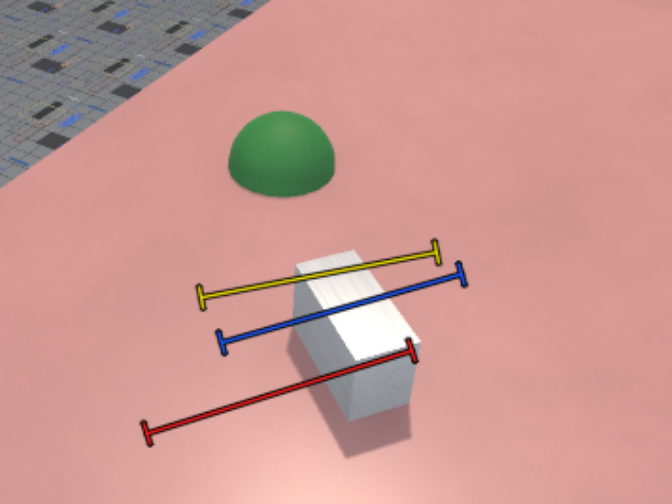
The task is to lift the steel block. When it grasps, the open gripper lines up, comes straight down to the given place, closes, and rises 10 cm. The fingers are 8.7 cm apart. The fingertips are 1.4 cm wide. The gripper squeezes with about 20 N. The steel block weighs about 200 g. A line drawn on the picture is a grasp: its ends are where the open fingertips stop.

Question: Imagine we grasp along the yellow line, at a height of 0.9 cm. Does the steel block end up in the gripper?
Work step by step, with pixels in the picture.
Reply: Open fingertips: [201, 297] and [436, 252]
Way in: clear.
Between the pads: nothing. They close 0.3 cm to the side of it.
Answer: No
